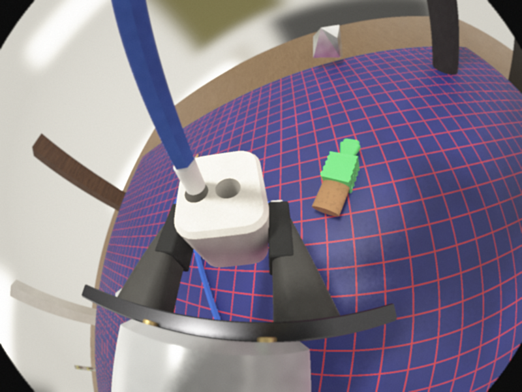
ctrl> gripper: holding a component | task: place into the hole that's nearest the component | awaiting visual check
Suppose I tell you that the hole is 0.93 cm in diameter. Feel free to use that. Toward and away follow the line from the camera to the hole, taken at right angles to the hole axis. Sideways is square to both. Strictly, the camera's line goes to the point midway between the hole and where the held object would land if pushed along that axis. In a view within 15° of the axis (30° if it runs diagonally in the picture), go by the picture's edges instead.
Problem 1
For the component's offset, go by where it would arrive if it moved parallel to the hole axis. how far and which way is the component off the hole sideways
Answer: 1 mm right

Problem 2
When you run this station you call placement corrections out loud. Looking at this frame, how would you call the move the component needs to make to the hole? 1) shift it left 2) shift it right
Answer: 1

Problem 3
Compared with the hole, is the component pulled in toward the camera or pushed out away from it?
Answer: Pushed out

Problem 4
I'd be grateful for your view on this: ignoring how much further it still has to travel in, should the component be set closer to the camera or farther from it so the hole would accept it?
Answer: closer

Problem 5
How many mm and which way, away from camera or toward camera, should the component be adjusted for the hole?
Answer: 1 mm toward the camera.
